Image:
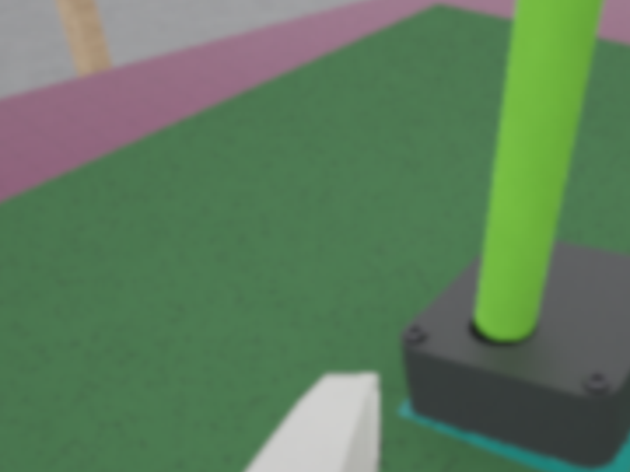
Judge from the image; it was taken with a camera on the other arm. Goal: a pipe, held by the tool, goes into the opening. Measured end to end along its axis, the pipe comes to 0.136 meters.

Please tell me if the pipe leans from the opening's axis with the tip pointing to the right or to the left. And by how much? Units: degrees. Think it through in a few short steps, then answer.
Tip at (505, 317)
50 mm back along its center line: (530, 170)
If it were straight, that would be at (496, 146)
The difference has a component of 32.0 px to the right
At about 4.18 px/mm, that's 32.0 / 4.18 = 7.7 mm
Its rear end leans asin(7.7 / 50) = 9° that way, so its tip points to the left
Final answer: left, 9 degrees
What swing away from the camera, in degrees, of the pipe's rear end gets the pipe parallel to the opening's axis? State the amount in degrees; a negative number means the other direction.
+13
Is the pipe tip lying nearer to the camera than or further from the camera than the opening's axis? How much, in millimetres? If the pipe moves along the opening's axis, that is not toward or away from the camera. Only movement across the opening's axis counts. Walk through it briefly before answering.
Tip at (505, 317), opening at (502, 326)
Gap along the axis ≈ 2.4 mm
Pushed straight in, it lands at (506, 324)
Its miss has a component of 1.4 px further from the camera
Scale that way ≈ 1.98 px/mm
Offset = 1.4 / 1.98 = 0.7 mm
Final answer: further, 0.7 mm
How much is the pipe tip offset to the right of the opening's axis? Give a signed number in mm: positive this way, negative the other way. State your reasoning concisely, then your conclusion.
Tip at (505, 317), opening at (502, 326)
Gap along the axis ≈ 2.4 mm
Pushed straight in, it lands at (506, 324)
Its miss has a component of 3.4 px to the right
Scale that way ≈ 3.54 px/mm
Offset = 3.4 / 3.54 = 1.0 mm
Final answer: +1.0
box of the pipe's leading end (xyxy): [476, 296, 535, 339]
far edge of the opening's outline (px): (501, 307)
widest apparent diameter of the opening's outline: 69 px
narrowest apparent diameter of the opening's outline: 39 px
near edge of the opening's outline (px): (503, 346)
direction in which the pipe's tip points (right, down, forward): [-0.08, 0.62, 0.78]
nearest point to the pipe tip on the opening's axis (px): (502, 319)
